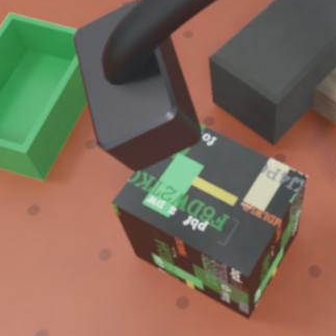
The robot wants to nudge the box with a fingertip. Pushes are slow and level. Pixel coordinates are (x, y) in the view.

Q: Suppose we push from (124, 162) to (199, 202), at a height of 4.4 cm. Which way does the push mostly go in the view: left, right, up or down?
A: right

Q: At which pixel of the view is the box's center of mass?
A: (214, 219)

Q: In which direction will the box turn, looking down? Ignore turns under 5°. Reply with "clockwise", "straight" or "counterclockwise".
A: straight
